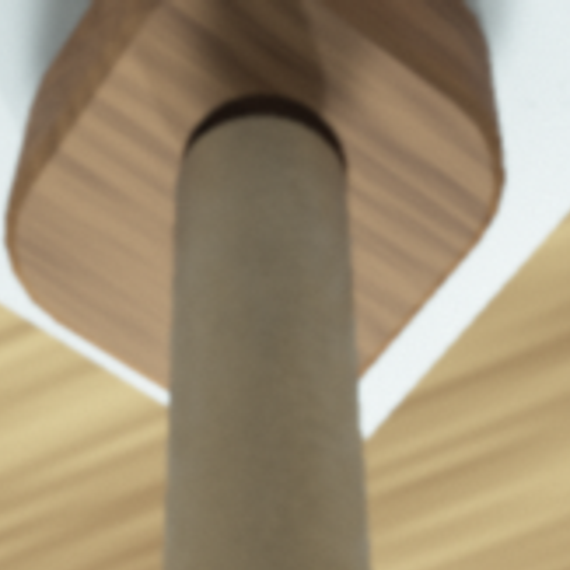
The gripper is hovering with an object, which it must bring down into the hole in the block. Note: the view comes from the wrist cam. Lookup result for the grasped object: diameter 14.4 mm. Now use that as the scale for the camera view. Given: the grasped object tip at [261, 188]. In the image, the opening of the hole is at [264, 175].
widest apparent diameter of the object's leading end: 148 px
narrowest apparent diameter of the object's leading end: 129 px
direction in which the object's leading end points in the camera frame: [-0.03, -0.77, 0.64]
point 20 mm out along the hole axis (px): [258, 289]
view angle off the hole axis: 26 degrees
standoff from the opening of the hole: 7.0 mm
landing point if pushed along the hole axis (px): [263, 150]

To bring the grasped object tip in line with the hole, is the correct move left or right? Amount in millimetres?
0.2 mm right

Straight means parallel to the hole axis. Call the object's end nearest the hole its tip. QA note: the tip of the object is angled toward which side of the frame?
Left

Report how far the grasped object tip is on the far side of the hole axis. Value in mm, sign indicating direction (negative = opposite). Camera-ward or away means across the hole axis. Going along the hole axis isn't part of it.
-2.2

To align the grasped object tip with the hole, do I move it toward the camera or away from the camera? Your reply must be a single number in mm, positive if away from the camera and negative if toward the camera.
+2.2

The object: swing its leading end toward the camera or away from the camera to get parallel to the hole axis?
away

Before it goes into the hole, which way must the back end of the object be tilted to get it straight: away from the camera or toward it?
The back end must be tilted 7° toward the camera.
